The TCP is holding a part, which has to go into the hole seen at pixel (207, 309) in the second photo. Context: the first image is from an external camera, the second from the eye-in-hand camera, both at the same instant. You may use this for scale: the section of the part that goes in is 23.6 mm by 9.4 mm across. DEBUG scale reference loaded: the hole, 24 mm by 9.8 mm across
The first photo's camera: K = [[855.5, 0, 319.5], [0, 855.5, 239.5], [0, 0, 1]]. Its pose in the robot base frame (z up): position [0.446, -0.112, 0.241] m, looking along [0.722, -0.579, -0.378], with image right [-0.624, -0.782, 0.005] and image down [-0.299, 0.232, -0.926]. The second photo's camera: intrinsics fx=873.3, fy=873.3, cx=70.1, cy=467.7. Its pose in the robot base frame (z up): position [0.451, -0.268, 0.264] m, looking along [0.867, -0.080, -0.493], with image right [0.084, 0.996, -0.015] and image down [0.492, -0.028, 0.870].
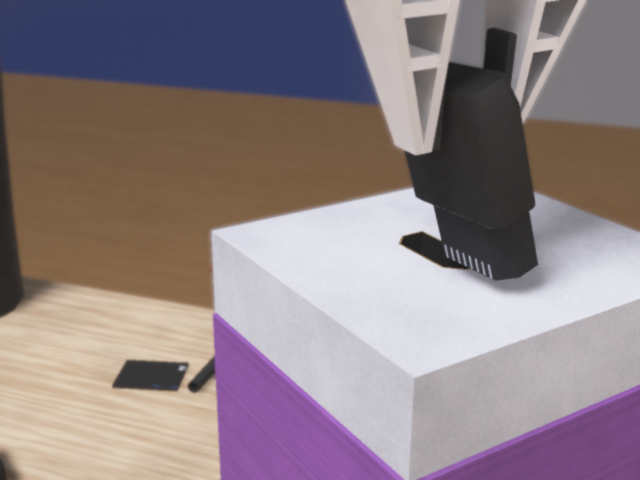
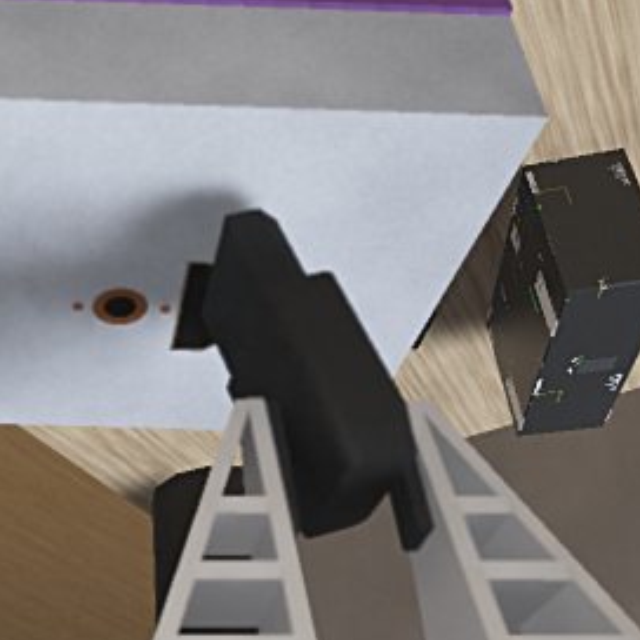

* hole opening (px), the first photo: [436, 251]
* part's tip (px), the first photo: [484, 258]
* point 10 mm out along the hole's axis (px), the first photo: [439, 212]
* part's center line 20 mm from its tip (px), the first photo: [469, 182]
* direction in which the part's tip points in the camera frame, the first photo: [0.26, 0.83, 0.49]
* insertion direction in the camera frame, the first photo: [-0.01, 0.93, 0.38]
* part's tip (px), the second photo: [238, 260]
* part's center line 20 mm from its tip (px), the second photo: [287, 358]
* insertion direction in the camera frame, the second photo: [0.02, -0.87, 0.49]
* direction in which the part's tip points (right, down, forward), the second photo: [-0.29, -0.85, 0.45]
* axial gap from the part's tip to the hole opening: 5.1 mm
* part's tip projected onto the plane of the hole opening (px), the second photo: [235, 237]
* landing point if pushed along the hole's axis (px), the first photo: [483, 279]

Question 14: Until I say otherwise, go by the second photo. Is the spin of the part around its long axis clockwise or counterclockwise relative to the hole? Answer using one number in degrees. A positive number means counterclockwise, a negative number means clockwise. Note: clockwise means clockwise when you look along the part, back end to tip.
1

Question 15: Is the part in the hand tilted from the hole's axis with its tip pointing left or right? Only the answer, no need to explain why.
left

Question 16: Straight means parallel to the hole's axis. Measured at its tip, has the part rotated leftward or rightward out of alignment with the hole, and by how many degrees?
Leftward, 17°

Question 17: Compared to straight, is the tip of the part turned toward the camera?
Yes

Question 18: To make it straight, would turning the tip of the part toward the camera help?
No

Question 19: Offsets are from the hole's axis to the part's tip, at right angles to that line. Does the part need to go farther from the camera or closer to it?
Farther from the camera, by 17.5 mm.

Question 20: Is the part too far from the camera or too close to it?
Too close to the camera, by 17.5 mm.

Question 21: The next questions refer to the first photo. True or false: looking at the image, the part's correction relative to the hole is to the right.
False

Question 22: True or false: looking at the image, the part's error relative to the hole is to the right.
True
